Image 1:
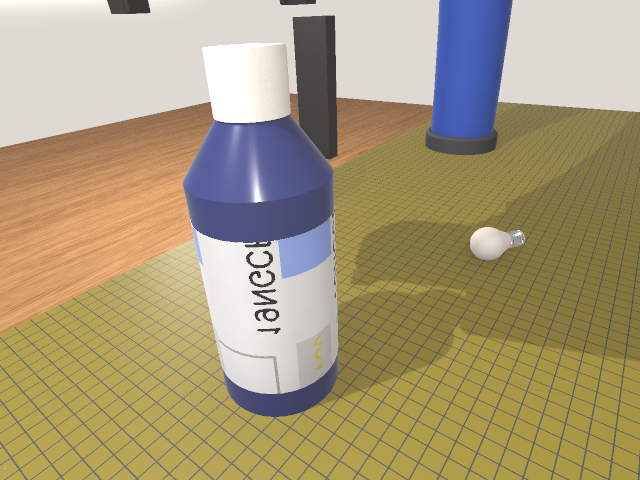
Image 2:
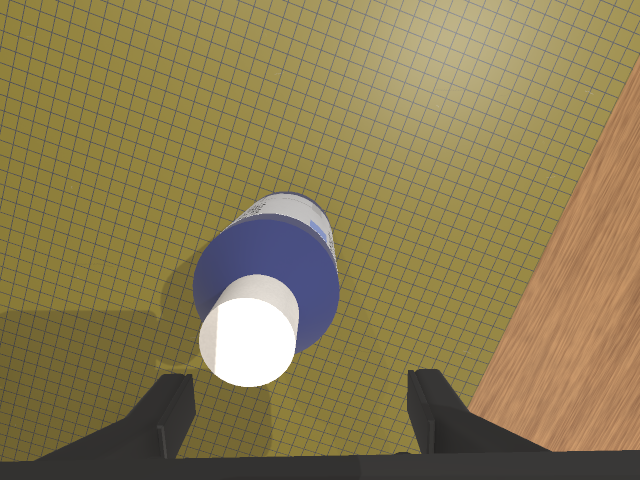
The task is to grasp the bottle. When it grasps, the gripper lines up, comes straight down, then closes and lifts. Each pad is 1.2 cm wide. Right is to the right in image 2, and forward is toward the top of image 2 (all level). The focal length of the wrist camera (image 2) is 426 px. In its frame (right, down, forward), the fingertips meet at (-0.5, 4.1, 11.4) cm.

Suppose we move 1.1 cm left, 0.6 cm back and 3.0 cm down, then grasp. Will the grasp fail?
Yes

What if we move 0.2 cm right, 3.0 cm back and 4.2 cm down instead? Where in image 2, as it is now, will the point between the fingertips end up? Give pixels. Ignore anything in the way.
(312, 400)

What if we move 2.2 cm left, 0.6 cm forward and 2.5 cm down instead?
(234, 331)

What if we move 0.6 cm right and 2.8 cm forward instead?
(323, 294)

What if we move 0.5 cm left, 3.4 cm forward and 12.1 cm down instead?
(300, 205)

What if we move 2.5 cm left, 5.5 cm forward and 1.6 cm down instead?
(212, 180)

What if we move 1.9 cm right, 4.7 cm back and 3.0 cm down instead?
(359, 462)

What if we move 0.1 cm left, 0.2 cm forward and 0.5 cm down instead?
(299, 373)
